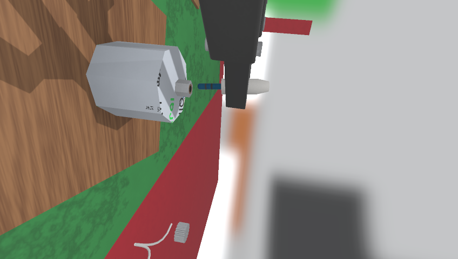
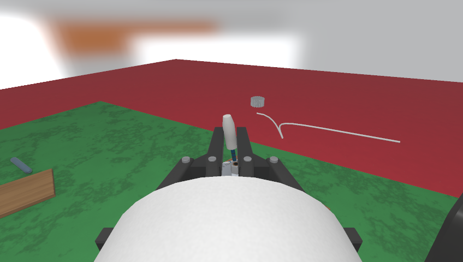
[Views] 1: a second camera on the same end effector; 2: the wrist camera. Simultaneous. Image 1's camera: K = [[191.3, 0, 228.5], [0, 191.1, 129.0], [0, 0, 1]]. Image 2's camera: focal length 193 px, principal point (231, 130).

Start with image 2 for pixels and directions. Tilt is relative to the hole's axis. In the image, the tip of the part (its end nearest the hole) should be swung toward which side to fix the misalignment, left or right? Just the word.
left

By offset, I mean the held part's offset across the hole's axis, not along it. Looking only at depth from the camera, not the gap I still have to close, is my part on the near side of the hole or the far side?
It's on the near side.

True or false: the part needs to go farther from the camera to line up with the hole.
True

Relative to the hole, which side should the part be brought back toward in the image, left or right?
Right

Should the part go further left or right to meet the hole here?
right
